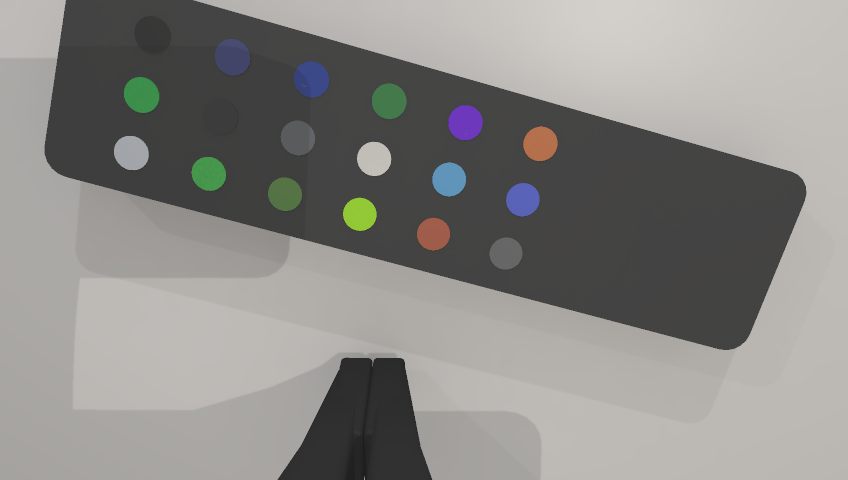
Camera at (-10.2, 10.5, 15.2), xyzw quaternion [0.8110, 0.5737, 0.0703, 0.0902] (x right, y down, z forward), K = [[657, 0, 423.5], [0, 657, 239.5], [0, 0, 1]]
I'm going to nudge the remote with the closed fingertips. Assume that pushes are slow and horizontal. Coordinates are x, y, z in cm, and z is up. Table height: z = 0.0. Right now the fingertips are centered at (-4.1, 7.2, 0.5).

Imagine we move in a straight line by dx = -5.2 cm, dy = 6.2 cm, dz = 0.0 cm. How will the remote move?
It slides, and turns counterclockwise by about 35° (seen from above).

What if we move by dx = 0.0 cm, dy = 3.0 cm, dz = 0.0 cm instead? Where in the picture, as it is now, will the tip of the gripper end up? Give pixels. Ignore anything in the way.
(491, 341)
